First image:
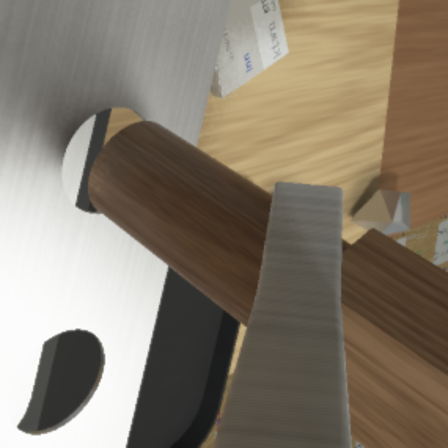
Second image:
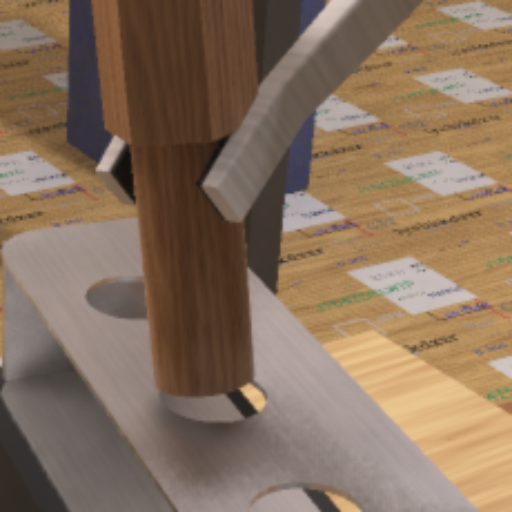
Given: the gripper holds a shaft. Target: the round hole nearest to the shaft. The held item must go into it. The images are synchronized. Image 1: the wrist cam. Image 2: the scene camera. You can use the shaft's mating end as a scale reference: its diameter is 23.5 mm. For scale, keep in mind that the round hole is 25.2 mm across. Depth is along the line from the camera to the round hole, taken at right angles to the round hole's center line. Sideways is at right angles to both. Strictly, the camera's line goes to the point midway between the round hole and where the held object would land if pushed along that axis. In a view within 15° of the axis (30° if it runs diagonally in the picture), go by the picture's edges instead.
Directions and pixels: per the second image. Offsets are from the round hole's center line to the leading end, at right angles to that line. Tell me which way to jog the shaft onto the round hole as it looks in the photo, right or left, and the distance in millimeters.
Right, 2.2 millimeters
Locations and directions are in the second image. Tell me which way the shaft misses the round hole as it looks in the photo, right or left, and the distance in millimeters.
Left, 2.2 millimeters
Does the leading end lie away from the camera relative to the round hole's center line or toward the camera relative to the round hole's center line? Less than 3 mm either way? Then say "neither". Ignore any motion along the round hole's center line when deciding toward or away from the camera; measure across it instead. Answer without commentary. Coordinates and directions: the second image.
neither
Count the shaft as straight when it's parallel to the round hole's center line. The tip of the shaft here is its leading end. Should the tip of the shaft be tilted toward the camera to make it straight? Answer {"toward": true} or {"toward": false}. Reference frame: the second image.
{"toward": false}
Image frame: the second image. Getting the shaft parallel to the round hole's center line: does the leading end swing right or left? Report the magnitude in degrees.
8° left
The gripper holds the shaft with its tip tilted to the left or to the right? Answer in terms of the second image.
The tip is tilted to the right.
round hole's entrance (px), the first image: x=110, y=161
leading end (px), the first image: x=131, y=168
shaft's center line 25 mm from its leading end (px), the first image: x=206, y=221
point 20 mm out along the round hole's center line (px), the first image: x=166, y=187
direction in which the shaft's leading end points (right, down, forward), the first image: [-0.73, -0.36, 0.57]
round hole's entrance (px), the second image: x=212, y=394
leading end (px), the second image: x=204, y=377
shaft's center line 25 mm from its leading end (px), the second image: x=195, y=275
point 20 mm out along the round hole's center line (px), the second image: x=218, y=318
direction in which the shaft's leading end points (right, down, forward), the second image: [0.11, 0.91, 0.39]
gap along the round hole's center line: 5.0 mm
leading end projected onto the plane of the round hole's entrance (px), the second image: x=203, y=395
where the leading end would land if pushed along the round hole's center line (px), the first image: x=118, y=162
